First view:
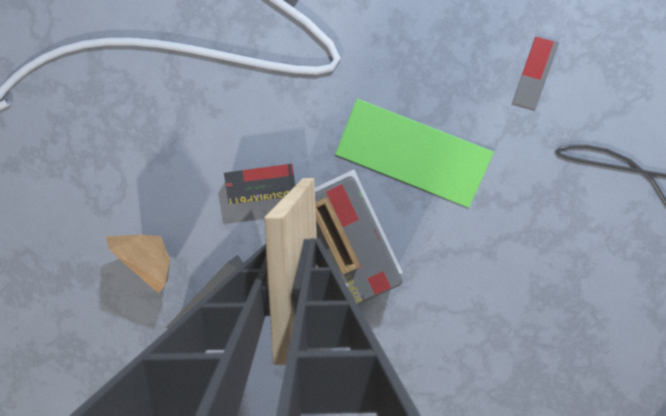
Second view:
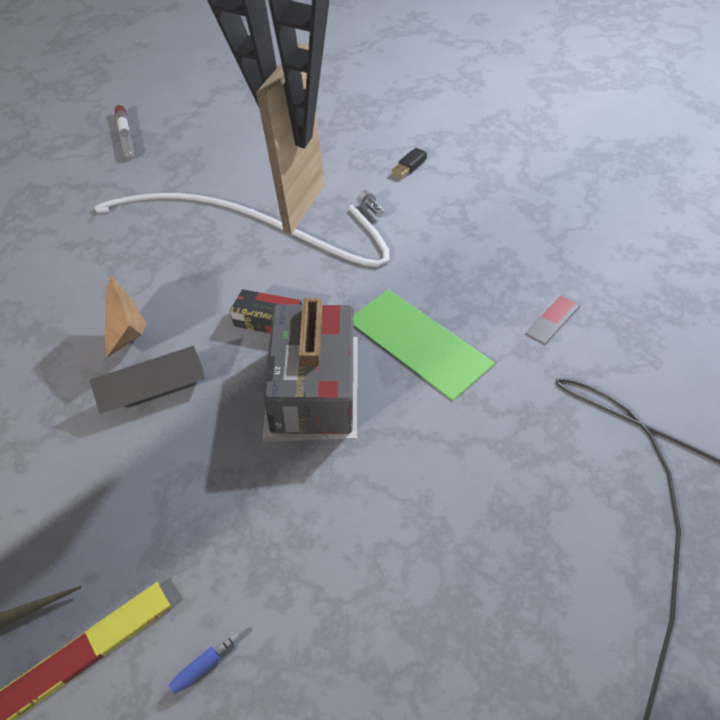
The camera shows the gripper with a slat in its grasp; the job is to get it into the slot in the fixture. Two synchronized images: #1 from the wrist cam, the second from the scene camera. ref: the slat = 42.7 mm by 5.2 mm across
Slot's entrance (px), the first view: (335, 236)
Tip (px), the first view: (310, 223)
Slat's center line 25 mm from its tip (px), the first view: (304, 236)
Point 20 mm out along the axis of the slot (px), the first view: (334, 241)
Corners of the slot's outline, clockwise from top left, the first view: (316, 208), (324, 204), (353, 264), (345, 268)
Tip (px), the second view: (304, 208)
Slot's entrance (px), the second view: (310, 325)
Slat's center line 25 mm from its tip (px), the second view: (299, 174)
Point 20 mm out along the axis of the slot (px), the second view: (309, 304)
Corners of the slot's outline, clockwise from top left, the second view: (307, 301), (316, 301), (313, 351), (304, 351)
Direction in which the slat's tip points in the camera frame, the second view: [0.05, 0.57, 0.82]
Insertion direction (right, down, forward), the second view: [-0.01, 0.63, 0.78]
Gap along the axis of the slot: 77.1 mm
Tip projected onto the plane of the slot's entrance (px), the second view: (310, 302)
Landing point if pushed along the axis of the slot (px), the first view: (319, 207)
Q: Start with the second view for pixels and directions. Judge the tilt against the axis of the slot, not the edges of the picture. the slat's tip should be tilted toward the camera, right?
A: yes
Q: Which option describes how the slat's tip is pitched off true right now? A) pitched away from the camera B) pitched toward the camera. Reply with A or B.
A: A
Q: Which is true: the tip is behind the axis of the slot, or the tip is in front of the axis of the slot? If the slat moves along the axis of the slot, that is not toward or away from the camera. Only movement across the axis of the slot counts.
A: Behind
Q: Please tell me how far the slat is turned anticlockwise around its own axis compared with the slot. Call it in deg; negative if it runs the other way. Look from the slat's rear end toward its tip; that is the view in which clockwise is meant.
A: -24
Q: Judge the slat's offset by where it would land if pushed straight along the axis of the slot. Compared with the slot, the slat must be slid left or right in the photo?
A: Left
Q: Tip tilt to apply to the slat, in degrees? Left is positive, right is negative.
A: +4°
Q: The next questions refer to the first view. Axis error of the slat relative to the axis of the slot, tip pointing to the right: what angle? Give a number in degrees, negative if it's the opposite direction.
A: 1
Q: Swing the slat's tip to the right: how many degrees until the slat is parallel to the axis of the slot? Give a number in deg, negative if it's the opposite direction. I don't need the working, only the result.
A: -1
